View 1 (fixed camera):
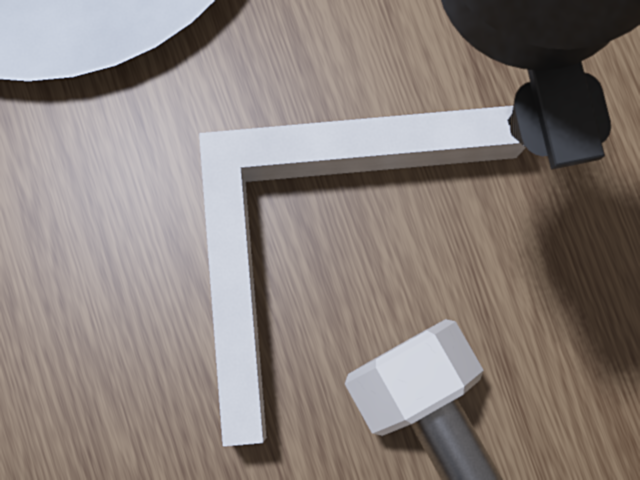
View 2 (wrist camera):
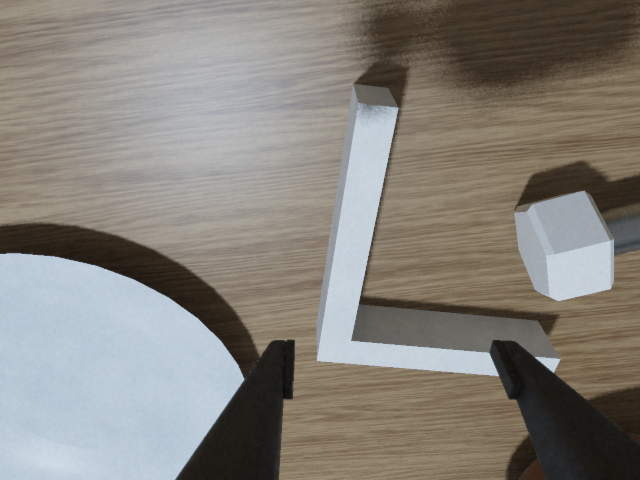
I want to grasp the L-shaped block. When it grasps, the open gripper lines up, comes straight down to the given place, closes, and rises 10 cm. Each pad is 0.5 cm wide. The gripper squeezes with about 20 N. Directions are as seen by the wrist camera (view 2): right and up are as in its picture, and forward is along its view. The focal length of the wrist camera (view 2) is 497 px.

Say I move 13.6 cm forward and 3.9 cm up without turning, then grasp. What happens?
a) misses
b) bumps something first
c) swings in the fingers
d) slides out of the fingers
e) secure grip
e
